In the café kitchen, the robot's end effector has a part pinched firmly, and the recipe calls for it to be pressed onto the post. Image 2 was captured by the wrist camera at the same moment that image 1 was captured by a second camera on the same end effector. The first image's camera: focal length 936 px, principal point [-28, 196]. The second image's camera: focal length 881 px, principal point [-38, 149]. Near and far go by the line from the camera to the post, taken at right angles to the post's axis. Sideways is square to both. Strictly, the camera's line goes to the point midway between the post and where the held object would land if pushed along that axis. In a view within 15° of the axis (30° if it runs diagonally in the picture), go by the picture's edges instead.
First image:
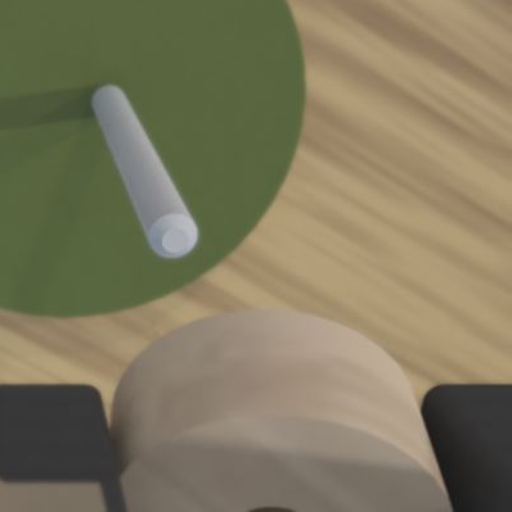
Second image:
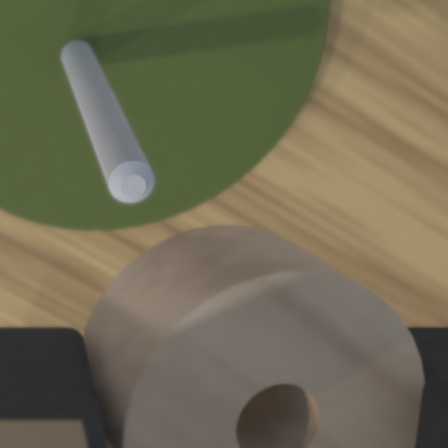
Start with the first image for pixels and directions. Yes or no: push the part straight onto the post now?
No. Tilt the part's rear end 13° right and 4° towards the camera, pivoting on its leading end. Then push it straight on.
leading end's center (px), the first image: [258, 423]
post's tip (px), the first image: [175, 240]
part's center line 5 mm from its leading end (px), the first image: [264, 467]
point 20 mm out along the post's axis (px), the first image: [214, 321]
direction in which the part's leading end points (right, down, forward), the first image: [0.17, -0.52, 0.84]
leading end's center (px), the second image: [210, 356]
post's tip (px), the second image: [133, 186]
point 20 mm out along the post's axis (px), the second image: [166, 262]
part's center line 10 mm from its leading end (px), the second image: [264, 411]
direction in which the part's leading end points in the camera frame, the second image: [-0.17, -0.22, 0.96]
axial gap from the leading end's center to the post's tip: 37.4 mm
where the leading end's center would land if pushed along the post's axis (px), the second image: [135, 185]
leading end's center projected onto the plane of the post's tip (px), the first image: [172, 241]
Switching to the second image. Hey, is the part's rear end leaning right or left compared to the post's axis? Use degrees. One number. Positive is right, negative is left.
13
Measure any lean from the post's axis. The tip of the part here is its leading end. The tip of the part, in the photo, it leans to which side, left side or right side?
left
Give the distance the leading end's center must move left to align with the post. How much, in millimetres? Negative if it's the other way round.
0.3
